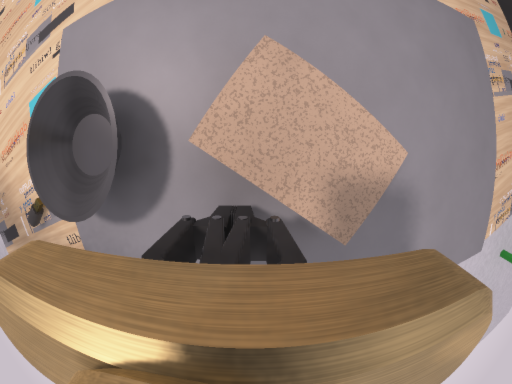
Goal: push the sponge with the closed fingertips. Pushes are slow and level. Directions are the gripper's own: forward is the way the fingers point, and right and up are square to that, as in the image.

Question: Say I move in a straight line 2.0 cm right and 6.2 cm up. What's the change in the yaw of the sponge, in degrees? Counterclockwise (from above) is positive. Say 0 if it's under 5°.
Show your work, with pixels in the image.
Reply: The push goes from (235, 219) to (269, 118).
In the image, it goes mostly up.
The center of mass is at (305, 143).
The push's line passes left of the center of mass.
Pushing up, left of the center of mass, turns it clockwise.
Answer: -32
